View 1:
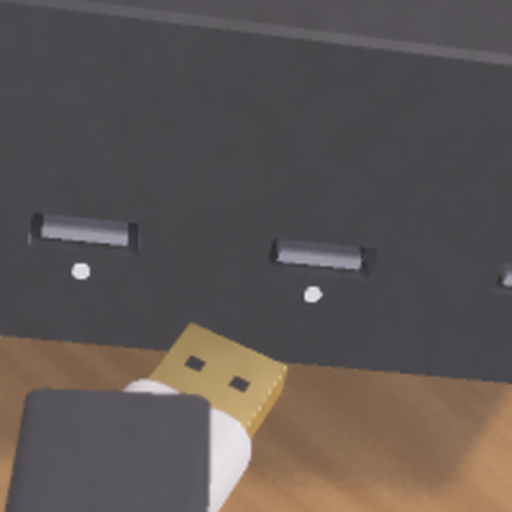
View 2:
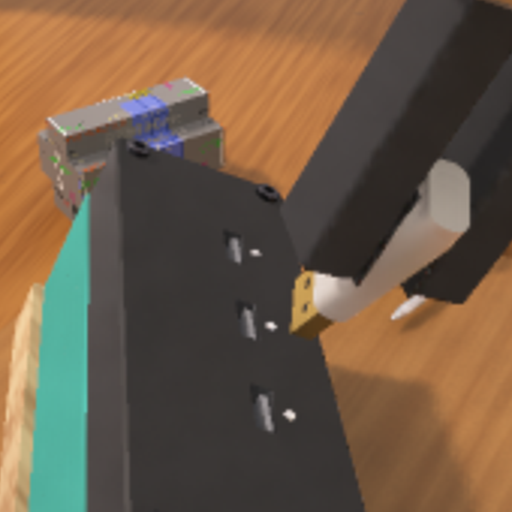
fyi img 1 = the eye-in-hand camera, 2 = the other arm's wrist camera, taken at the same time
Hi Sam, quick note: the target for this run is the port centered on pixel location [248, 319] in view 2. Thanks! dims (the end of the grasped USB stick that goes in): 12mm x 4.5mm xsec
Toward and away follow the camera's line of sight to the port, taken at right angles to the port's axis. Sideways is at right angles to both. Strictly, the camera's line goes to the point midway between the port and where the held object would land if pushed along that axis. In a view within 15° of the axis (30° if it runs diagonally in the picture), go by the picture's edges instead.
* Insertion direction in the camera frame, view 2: [-0.36, 0.79, 0.50]
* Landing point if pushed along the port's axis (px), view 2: (274, 356)
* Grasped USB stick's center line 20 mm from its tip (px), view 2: (355, 268)
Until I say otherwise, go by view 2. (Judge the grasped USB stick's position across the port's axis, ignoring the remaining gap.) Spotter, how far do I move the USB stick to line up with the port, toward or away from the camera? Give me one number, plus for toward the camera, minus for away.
-6.9 mm
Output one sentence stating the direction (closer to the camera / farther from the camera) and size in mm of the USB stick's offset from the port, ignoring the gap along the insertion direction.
The USB stick is 6.9 mm closer to the camera.
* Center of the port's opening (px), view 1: (322, 259)
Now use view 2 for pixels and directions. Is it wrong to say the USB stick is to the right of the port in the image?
No
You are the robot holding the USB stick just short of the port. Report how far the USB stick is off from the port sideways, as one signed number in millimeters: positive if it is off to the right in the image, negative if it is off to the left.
+8.3 mm
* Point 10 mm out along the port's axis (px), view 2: (269, 283)
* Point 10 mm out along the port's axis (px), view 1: (330, 319)
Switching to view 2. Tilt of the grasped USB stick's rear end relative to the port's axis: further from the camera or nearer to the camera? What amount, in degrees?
Nearer, 25 degrees
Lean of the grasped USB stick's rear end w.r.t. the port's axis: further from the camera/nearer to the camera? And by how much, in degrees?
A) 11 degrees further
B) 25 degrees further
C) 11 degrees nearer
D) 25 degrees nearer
D
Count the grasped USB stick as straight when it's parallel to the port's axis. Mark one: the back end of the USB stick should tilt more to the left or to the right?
left
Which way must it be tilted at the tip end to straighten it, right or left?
right
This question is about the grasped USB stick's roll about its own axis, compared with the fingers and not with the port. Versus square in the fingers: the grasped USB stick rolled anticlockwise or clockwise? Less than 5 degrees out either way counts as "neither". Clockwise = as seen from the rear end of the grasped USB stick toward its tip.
Clockwise
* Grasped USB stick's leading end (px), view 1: (236, 357)
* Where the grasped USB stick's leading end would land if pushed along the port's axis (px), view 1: (230, 281)
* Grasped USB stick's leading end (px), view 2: (302, 310)
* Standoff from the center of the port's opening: 12.5 mm
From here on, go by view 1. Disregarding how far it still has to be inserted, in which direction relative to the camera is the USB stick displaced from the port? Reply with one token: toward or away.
away
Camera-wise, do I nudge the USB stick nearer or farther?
nearer
